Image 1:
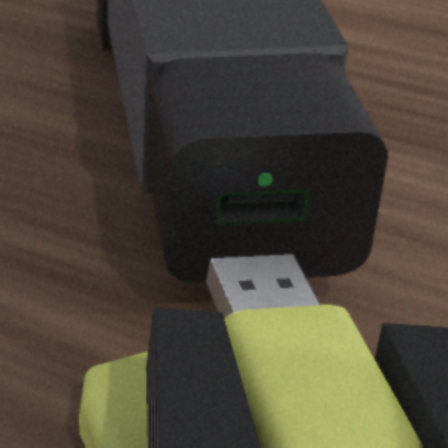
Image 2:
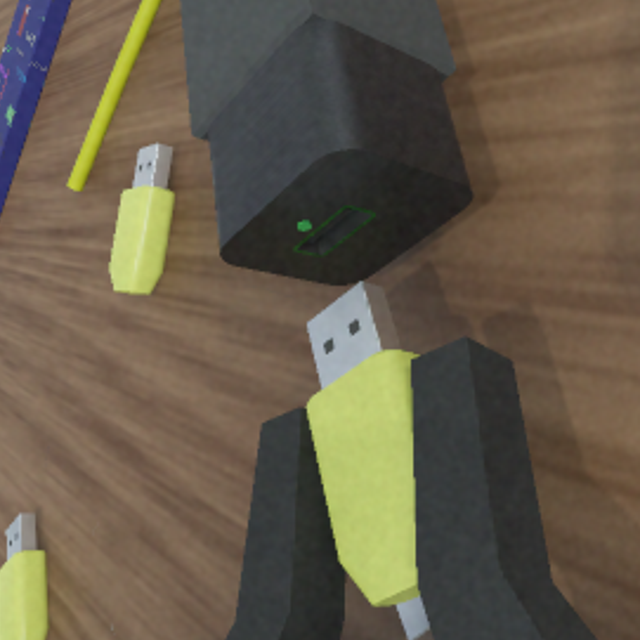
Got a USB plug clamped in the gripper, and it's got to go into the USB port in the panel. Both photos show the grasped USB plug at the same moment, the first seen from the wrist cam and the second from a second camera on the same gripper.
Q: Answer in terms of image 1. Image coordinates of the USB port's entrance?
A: (261, 207)
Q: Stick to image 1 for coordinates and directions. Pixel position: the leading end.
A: (249, 267)
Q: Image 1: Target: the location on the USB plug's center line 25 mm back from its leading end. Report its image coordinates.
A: (317, 412)
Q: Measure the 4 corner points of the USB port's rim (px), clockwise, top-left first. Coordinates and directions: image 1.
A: (220, 196), (305, 192), (302, 218), (218, 222)
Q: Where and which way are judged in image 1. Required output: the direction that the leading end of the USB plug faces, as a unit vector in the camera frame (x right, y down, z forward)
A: [-0.16, -0.50, 0.85]
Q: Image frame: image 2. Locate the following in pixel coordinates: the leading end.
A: (344, 304)
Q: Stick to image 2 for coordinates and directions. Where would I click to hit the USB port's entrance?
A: (333, 232)
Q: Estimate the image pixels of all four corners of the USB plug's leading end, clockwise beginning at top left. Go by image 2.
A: (305, 322), (361, 279), (383, 286), (328, 328)
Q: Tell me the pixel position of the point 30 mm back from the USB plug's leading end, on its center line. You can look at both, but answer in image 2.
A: (398, 512)
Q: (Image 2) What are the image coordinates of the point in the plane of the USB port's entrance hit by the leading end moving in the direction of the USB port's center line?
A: (334, 247)
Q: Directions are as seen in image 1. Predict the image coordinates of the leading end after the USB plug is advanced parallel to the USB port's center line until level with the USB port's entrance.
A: (235, 223)
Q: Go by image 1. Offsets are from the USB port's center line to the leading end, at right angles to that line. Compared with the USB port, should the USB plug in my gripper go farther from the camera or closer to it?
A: It should go closer to the camera.
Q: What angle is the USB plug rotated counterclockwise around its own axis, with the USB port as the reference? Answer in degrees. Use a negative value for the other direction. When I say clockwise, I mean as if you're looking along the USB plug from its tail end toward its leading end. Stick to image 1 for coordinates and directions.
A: -5.7
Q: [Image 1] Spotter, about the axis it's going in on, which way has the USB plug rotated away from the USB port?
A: Clockwise
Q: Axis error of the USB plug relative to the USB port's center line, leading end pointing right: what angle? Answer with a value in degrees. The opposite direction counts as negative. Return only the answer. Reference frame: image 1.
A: -5.9
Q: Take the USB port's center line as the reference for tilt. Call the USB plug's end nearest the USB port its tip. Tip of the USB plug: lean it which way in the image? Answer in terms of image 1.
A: Right
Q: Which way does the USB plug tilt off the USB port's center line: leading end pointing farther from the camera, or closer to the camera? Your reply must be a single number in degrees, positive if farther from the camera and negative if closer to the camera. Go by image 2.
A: 4.6
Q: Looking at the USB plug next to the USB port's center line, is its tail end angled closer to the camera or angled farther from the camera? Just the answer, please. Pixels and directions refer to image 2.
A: closer
